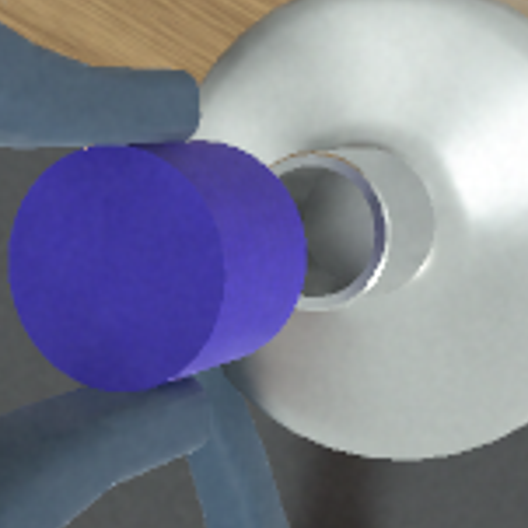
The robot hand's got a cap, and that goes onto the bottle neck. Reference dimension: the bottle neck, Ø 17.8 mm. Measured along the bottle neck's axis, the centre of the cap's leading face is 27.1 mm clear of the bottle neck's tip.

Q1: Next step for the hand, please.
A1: It's lined up and straight, so guide it straight on.
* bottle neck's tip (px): (311, 231)
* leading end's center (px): (203, 251)
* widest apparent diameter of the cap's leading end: 223 px
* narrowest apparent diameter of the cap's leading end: 199 px
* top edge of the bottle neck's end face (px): (296, 152)
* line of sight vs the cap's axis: 27°
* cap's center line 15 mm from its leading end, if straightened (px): (127, 266)
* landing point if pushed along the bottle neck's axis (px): (311, 231)
